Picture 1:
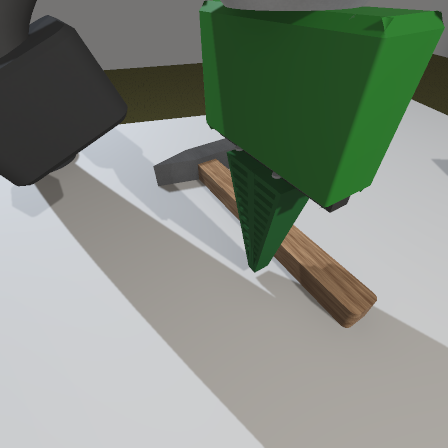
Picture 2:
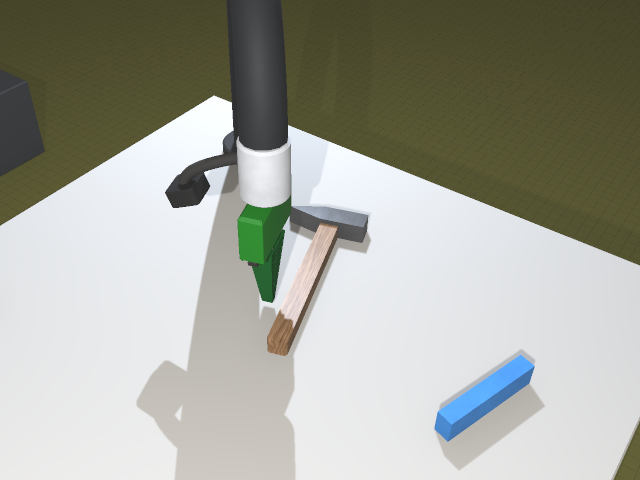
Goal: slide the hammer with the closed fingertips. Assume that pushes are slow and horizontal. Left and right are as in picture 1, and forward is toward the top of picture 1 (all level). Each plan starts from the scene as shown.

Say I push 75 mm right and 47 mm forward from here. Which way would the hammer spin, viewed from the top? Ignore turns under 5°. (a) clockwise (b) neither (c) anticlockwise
c

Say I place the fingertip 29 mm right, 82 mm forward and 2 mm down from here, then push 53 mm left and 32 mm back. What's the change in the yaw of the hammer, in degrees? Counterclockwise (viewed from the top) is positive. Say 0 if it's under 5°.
-25

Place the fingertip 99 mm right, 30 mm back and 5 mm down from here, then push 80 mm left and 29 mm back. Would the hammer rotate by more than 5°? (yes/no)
yes

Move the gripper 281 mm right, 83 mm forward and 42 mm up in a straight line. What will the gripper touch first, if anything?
The hammer

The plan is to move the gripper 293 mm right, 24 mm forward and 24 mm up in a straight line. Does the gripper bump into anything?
Yes

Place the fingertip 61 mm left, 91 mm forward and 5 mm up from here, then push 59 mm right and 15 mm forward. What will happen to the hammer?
It slides, and turns counterclockwise by about 25° (seen from above).

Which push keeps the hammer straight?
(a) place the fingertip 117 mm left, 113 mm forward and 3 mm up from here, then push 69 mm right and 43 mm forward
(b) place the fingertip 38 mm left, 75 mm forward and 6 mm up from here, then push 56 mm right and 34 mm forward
(a)

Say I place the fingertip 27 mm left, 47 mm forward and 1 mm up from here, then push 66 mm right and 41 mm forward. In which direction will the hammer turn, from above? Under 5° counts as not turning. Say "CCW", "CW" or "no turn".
CCW

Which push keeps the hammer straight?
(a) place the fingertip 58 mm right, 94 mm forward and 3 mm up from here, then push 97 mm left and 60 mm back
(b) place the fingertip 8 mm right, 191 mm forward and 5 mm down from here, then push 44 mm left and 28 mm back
(b)

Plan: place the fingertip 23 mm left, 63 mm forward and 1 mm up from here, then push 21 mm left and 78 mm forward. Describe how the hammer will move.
It slides, and turns counterclockwise by about 20° (seen from above).
